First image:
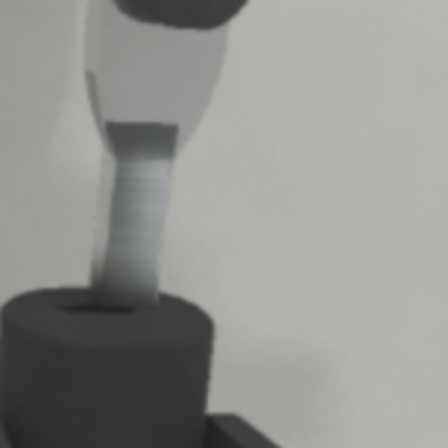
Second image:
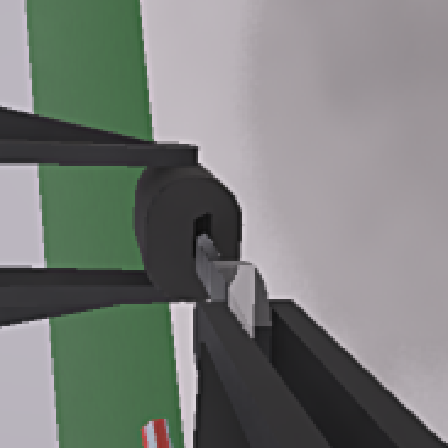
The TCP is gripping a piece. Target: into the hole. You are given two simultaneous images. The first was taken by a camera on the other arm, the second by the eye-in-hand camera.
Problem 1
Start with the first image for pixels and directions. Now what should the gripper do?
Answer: Tilt the piece's tail end 2 degrees toward the viewer, pivoting on its tip. Twist it 4 degrees clockwise, as seen from its tail end. Shift the piece 2.6 mm to the left. Then guide it straight in.
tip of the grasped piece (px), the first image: (124, 305)
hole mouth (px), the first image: (97, 307)
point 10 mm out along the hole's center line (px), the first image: (103, 209)
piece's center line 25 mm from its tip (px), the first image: (153, 46)
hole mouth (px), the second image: (202, 237)
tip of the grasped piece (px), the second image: (200, 254)
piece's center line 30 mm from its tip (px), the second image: (243, 325)
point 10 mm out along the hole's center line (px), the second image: (212, 253)
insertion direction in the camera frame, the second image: [0.04, -0.13, 0.99]
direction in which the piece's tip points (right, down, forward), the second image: [0.01, -0.17, 0.99]
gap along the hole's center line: 0.3 mm
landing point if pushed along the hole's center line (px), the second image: (200, 254)
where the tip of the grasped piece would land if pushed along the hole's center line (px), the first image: (124, 308)
